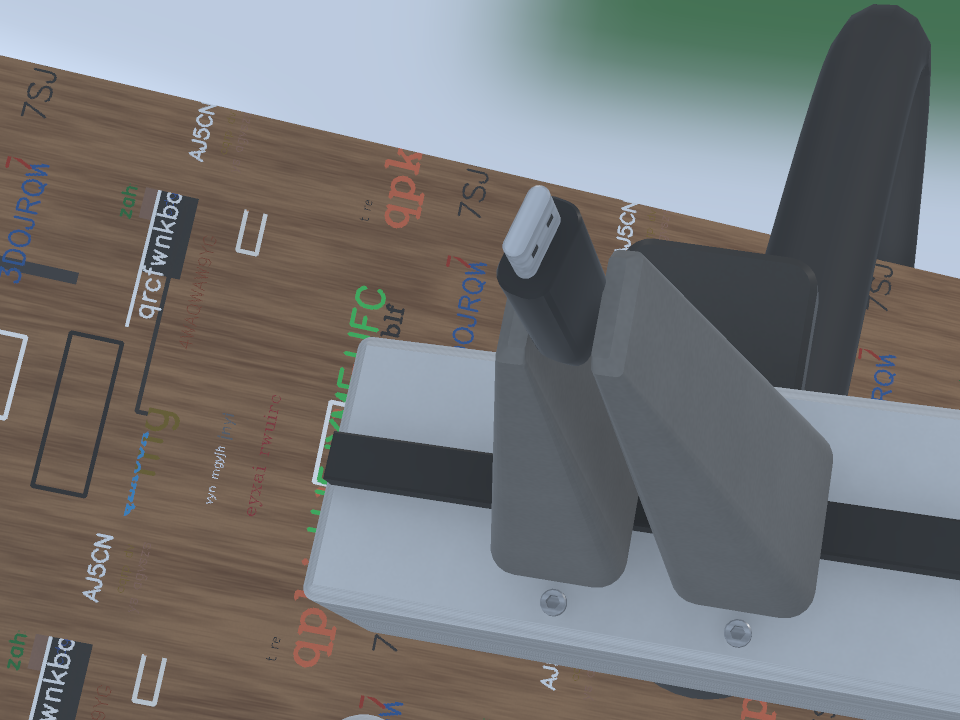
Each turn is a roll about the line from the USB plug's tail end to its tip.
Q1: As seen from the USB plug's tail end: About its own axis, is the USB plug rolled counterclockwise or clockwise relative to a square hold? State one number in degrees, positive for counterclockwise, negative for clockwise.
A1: 15
